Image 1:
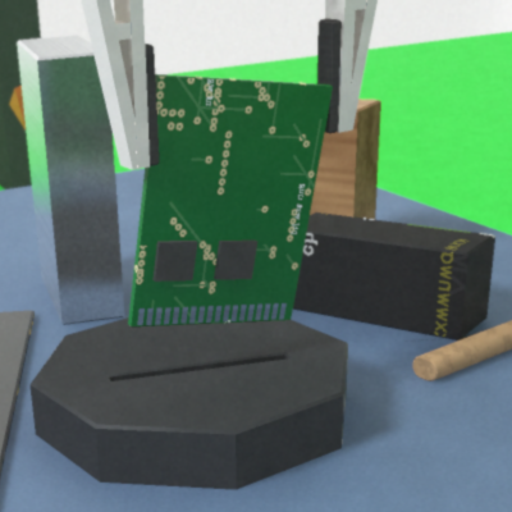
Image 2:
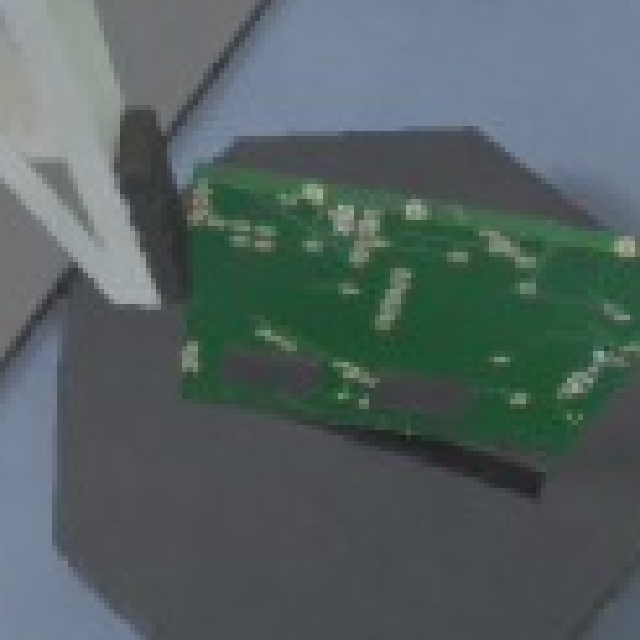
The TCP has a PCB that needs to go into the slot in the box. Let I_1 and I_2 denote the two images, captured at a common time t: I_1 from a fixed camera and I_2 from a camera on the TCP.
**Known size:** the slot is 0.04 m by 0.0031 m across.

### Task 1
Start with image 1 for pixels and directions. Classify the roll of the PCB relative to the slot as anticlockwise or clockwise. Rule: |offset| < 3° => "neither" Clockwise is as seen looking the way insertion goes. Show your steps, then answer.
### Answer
Across its leading end, its midline runs from (129, 326) to (288, 319)
Matched to the slot, that would run from (123, 318) to (297, 326)
So it's rolled about 13° anticlockwise
Answer: anticlockwise
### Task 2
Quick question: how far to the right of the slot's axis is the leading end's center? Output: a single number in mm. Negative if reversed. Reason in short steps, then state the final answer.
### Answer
Leading end at (211, 322), slot at (199, 366)
Gap along the axis ≈ 11.1 mm
Pushed straight in, it lands at (213, 370)
Its miss has a component of 13.5 px to the right
Scale that way ≈ 4.57 px/mm
Offset = 13.5 / 4.57 = 3.0 mm
Answer: 3.0
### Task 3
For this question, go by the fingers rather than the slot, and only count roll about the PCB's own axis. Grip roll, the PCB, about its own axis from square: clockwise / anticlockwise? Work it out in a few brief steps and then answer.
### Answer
Across its leading end, its midline runs from (129, 326) to (288, 319)
Square in the fingers, that would run from (132, 328) to (284, 316)
So it's rolled about 4° clockwise
Answer: clockwise
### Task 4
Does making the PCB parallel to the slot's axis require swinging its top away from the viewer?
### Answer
no
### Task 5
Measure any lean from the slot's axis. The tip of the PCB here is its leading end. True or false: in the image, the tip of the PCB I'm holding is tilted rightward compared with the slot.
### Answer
False
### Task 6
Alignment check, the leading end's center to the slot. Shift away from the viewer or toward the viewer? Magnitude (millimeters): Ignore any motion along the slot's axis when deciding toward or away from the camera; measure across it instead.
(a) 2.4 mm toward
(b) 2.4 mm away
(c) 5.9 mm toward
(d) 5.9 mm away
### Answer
b
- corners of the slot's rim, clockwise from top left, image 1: (108, 375), (284, 352), (289, 358), (111, 380)
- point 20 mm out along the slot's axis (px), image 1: (196, 279)
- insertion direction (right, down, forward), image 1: [0.06, 0.88, 0.47]
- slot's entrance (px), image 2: (365, 427)
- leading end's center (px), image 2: (373, 422)
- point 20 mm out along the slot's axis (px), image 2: (359, 354)
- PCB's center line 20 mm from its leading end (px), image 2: (402, 353)
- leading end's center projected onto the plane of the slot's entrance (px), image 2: (376, 459)
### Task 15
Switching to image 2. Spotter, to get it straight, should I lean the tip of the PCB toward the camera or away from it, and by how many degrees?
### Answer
Toward the camera, 4°
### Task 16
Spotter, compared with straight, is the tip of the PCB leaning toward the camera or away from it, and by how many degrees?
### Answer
Away from the camera, 4°
